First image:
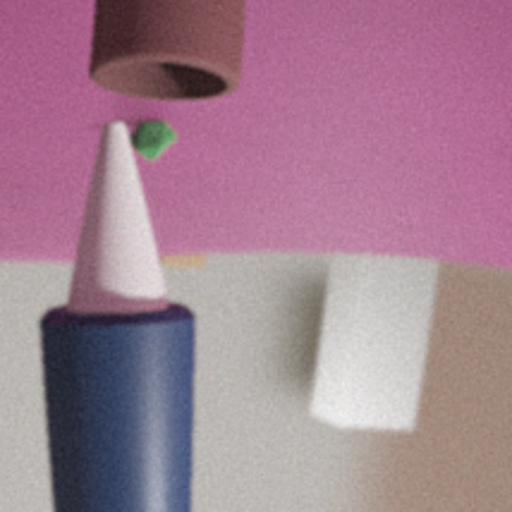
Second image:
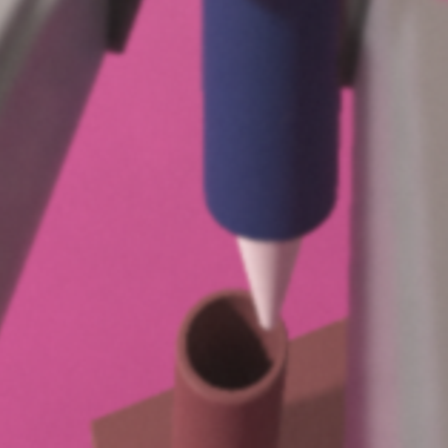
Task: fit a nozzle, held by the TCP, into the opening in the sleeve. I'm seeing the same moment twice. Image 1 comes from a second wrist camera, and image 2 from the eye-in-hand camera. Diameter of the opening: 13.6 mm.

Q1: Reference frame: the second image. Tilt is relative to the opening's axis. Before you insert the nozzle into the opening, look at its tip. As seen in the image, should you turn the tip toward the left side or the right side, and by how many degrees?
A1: The left side, 4 degrees
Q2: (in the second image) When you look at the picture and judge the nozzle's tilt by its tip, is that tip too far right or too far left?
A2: The tip is too far right.
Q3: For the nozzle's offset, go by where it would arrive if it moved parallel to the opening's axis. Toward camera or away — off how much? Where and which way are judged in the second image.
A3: 1 mm toward the camera.
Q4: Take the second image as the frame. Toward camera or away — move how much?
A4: 1 mm away from the camera.
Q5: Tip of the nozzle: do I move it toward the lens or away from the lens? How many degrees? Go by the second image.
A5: Away from the lens, 6°
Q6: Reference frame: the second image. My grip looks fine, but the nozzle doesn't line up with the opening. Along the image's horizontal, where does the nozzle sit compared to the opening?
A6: To the right of it.
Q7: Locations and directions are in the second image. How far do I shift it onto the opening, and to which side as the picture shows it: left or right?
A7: 5 mm to the left
